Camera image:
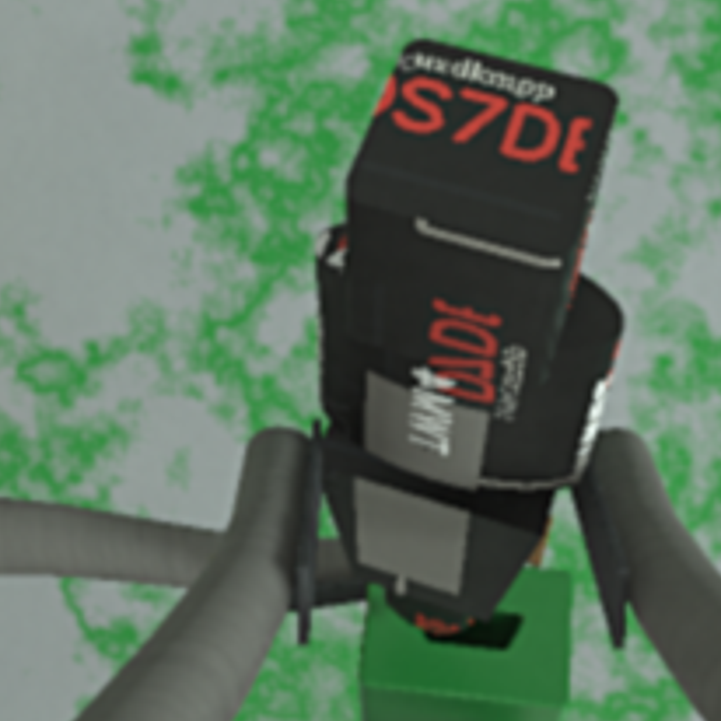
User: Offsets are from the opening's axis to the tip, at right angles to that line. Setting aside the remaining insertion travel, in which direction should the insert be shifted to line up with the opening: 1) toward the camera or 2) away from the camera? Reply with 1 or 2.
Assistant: 2
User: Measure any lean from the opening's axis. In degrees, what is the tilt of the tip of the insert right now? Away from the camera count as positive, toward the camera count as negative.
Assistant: -2°
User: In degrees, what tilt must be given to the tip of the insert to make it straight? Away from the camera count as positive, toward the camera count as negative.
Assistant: +2°
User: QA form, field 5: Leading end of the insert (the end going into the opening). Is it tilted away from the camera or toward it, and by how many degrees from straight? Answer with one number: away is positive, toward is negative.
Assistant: -2°
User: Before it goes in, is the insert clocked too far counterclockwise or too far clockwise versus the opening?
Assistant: clockwise
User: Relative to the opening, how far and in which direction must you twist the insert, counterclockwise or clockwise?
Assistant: Twist it 12° counterclockwise.
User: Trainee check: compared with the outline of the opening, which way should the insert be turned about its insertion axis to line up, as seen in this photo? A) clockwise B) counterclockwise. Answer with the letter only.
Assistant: B
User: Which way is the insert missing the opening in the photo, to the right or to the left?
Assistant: It's missing it to the left.
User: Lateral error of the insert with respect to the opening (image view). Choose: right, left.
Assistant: Left
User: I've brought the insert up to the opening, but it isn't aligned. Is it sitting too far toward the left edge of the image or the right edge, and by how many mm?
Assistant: The left edge, 5.3 mm
